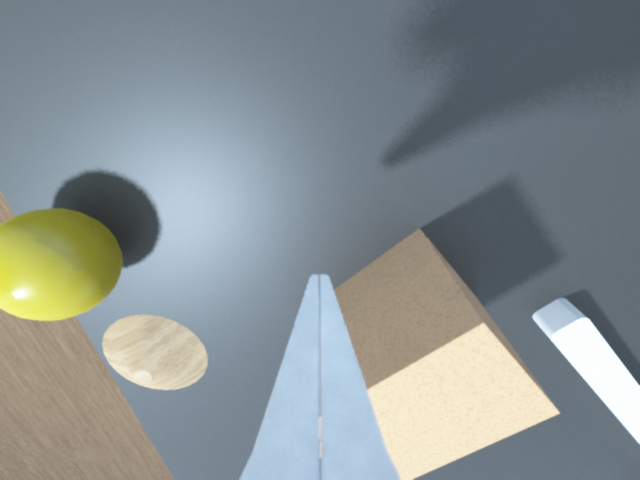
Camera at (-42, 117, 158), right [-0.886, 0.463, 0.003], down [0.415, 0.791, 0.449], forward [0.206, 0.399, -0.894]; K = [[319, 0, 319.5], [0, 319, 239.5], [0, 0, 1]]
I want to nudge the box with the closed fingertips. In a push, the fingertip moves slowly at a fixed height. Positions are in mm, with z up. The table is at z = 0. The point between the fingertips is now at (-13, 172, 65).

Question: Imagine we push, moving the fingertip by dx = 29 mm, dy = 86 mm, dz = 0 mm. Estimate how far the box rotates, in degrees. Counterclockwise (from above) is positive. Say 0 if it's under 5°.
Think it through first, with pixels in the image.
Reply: The push goes from (319, 279) to (349, 439).
In the image, it goes mostly down.
The center of mass is at (399, 353). Projected to the push's height, it's at (413, 401).
The push's line passes left of the center of mass.
Pushing down, left of the center of mass, turns it counterclockwise.
Answer: 35

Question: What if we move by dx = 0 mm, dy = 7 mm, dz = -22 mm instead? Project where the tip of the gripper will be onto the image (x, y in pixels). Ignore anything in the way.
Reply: (327, 262)

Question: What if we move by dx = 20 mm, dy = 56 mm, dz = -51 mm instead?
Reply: (334, 316)
